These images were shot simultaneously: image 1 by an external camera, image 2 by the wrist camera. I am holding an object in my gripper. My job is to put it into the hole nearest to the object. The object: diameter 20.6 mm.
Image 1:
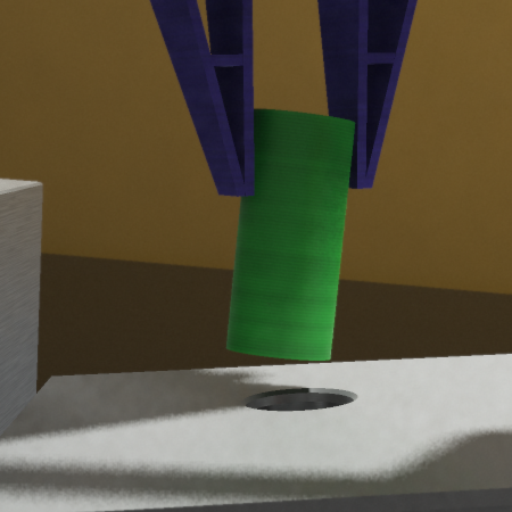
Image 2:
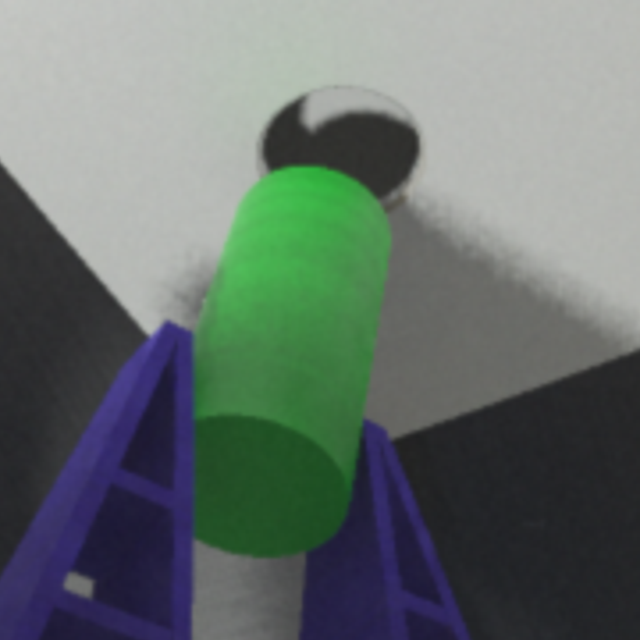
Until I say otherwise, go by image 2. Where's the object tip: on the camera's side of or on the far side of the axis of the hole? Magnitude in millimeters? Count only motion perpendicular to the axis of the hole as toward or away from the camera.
Far side, 6.3 mm
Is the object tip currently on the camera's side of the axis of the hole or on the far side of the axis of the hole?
Far side
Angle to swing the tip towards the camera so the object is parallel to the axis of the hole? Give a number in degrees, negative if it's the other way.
6
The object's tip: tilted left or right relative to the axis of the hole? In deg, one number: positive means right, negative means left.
8
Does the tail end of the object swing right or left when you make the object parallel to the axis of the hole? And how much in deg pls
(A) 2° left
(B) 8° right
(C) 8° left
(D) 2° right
B
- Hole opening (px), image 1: (299, 399)
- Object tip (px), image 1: (278, 353)
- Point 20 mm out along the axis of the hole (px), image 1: (294, 296)
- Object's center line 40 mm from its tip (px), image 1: (299, 149)
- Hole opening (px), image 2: (341, 158)
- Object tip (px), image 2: (311, 235)
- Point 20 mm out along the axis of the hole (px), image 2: (345, 257)
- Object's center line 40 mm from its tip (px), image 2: (258, 447)
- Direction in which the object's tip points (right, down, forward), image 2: [0.18, -0.56, 0.81]
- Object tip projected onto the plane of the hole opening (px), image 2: (311, 196)
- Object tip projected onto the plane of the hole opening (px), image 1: (280, 393)
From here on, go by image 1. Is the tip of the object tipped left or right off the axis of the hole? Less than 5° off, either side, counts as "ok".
Left
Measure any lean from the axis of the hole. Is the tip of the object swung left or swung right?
It's swung left.
